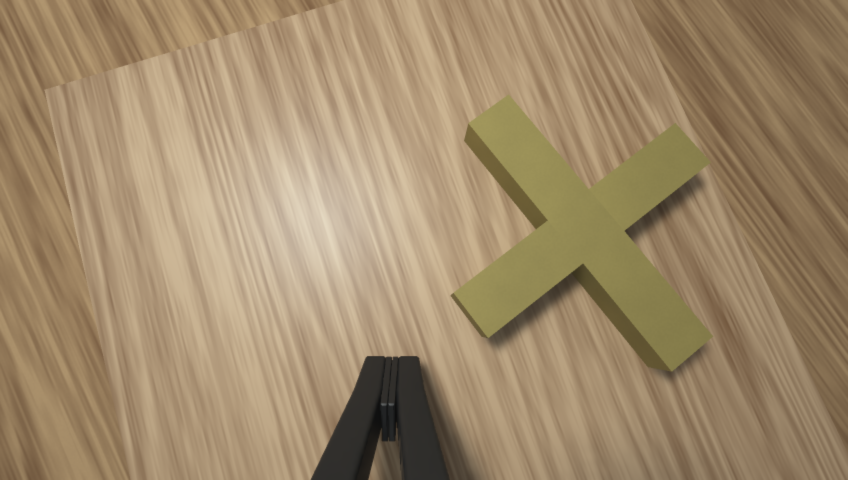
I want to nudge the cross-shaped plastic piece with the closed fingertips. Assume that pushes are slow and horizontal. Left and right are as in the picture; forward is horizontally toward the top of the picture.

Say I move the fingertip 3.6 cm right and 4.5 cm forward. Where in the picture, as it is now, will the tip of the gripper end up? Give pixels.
[482, 258]

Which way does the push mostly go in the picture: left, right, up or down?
up

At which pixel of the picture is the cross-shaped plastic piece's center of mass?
[578, 230]

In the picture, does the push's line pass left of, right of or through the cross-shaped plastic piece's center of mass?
Left of it

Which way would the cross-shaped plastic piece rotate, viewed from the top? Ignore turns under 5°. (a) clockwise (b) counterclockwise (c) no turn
a
